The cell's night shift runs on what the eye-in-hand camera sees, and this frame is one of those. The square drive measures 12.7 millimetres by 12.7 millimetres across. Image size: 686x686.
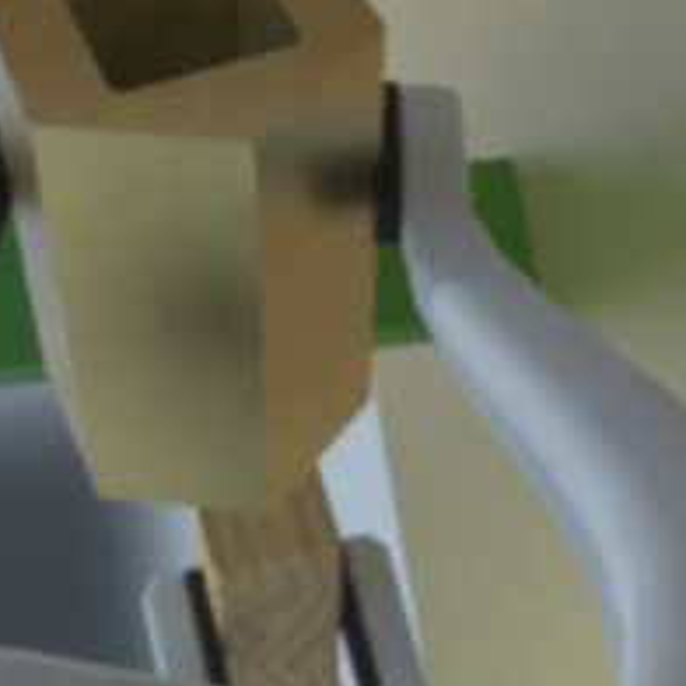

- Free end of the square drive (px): (263, 506)
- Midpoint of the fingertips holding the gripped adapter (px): (202, 106)
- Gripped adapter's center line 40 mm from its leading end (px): (176, 16)
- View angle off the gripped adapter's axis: 37°
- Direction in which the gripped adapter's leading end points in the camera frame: [-0.10, 0.73, 0.68]
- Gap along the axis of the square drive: 23.0 mm
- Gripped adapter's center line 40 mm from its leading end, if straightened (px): (182, 15)
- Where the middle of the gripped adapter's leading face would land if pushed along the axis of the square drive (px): (219, 534)
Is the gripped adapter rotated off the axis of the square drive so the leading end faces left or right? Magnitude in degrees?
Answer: Right, 1°
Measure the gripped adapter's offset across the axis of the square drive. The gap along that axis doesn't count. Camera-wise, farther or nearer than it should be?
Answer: Nearer
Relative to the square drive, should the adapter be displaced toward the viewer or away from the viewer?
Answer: Away from the viewer
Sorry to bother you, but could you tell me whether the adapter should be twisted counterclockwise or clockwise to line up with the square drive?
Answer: Clockwise
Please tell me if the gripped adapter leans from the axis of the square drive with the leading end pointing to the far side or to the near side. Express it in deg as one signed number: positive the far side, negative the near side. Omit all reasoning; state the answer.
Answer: 0
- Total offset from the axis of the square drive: 5.4 mm
